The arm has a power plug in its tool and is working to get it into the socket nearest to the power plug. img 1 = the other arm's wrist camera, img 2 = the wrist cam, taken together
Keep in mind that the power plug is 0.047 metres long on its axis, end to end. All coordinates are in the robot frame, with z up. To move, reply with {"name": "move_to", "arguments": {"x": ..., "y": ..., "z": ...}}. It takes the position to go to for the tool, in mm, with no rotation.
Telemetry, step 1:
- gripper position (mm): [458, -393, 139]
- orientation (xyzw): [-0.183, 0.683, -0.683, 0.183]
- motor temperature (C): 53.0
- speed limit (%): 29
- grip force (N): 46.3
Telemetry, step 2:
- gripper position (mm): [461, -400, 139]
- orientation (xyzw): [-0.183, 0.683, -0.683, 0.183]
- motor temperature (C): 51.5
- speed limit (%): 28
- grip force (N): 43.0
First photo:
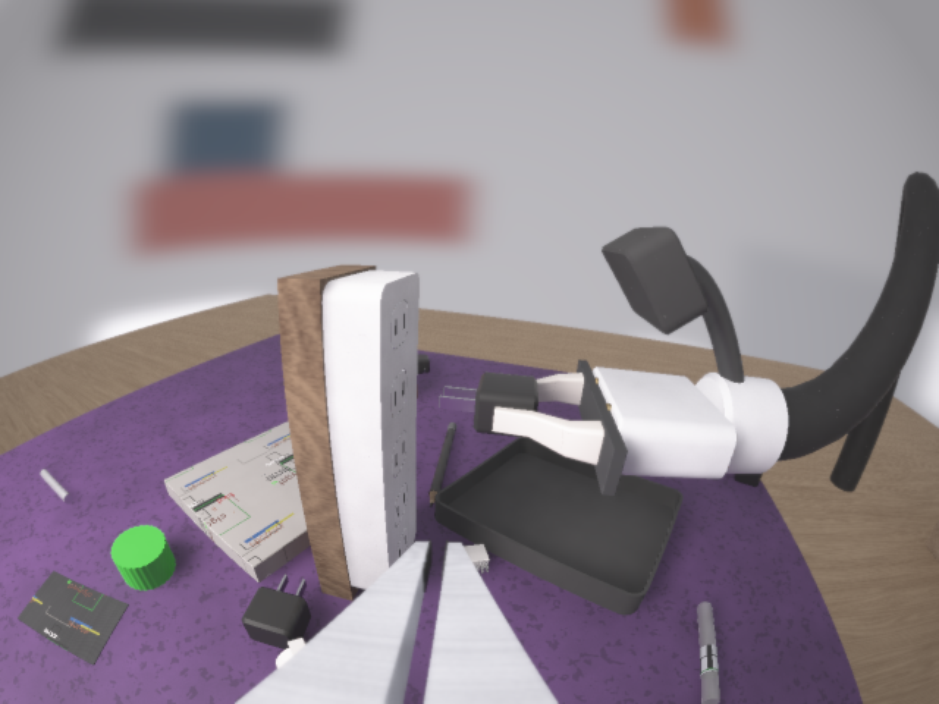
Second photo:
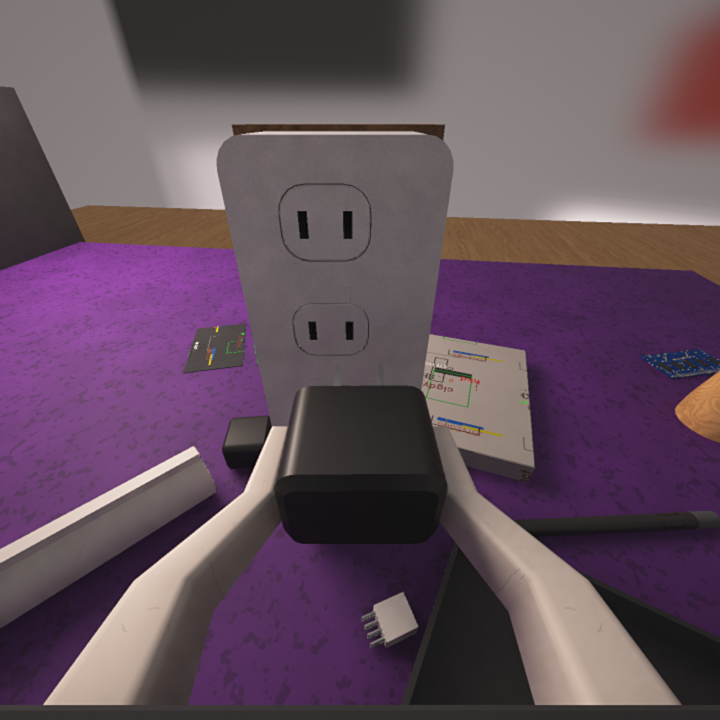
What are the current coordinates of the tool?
[461, -400, 139]
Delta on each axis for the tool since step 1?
[3, -7, 0]
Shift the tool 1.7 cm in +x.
{"name": "move_to", "arguments": {"x": 478, "y": -400, "z": 139}}
